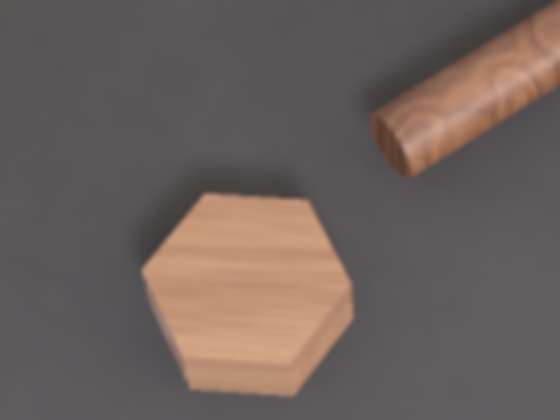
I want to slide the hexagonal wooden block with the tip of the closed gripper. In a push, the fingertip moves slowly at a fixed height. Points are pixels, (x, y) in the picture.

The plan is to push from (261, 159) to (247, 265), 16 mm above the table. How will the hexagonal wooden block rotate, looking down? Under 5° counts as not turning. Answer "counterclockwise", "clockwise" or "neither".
neither
